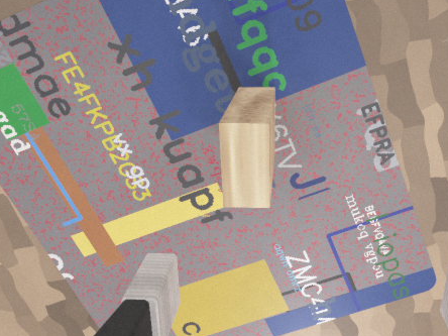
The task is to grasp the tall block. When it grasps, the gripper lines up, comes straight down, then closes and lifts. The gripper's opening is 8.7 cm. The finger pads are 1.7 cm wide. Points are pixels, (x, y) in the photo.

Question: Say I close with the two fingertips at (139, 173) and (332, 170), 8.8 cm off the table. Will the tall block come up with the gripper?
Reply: No
